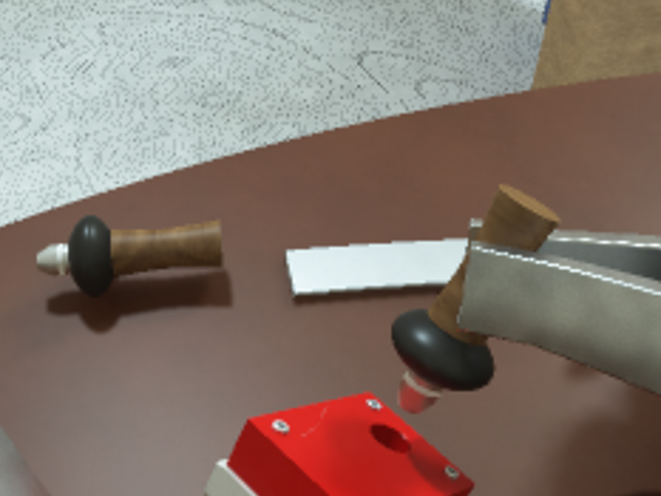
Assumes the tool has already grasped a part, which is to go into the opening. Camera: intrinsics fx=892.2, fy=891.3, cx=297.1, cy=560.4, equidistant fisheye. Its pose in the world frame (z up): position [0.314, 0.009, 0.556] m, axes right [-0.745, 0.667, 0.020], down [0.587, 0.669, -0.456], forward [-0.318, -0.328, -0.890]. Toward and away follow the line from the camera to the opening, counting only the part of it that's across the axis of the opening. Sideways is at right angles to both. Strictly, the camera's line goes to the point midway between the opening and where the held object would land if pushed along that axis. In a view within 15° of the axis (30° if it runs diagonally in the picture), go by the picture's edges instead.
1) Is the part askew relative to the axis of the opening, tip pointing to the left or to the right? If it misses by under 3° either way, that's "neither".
neither
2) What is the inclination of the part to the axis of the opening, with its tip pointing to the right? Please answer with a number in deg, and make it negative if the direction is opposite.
0
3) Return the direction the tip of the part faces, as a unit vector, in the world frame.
[0.52, 0.00, -0.86]
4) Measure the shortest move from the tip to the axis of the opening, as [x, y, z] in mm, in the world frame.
[0.0, 0.0, 0.0]
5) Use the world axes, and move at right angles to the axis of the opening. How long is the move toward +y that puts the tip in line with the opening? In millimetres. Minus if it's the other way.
0.0
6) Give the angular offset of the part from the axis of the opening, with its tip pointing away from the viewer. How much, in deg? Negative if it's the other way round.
0
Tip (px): (408, 407)
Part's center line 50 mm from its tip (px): (510, 235)
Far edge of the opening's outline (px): (395, 429)
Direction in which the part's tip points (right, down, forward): [-0.40, 0.69, 0.60]
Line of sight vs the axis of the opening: 63°
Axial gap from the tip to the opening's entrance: 9.7 mm
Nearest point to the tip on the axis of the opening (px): (408, 407)
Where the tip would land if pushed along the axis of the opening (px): (390, 437)
